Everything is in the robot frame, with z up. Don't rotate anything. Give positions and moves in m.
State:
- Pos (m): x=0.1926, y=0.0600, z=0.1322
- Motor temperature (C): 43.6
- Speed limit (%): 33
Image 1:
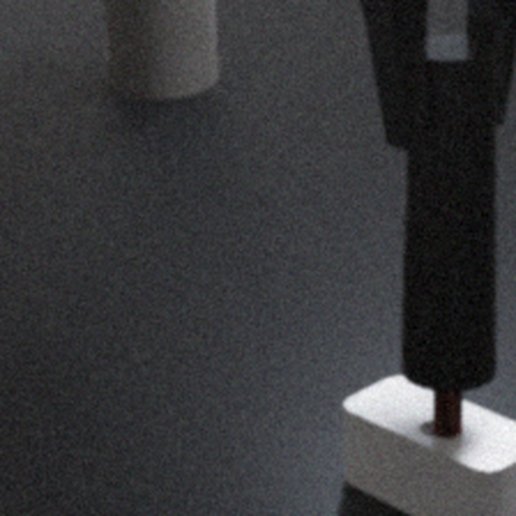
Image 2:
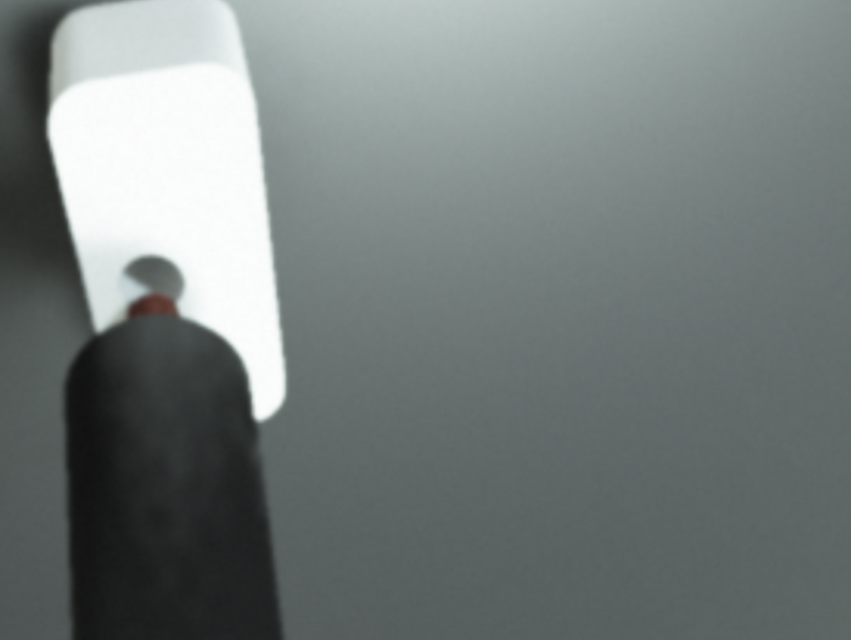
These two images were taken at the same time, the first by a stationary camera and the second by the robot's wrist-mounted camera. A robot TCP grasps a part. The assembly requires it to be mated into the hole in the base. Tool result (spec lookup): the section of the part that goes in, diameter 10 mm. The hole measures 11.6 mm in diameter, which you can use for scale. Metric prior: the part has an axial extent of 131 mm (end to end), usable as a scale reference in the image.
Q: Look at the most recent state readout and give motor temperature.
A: 43.6 C
